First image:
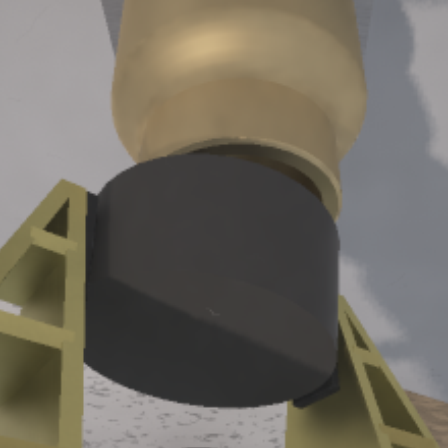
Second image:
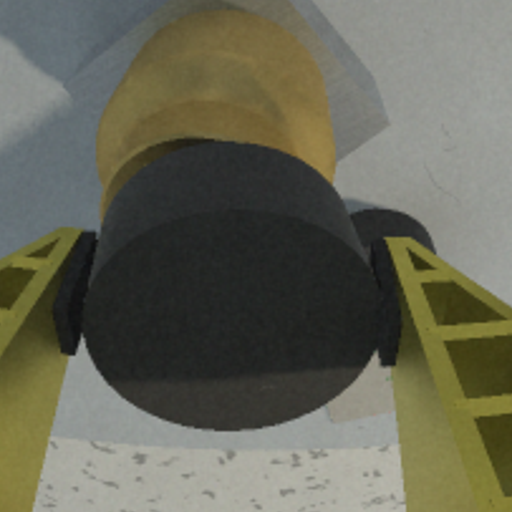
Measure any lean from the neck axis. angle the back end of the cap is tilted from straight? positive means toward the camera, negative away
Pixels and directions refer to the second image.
+2°
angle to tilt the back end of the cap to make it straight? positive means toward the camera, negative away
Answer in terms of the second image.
-2°
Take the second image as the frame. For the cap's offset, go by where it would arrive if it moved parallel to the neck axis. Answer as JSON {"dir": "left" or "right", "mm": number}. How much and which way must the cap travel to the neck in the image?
{"dir": "left", "mm": 4.9}
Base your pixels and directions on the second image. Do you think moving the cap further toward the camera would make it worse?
Yes
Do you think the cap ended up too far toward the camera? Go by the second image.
Yes
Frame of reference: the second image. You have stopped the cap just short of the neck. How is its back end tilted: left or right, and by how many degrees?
Right, 6°
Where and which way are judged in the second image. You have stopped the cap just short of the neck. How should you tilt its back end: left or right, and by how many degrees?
Left, 6°
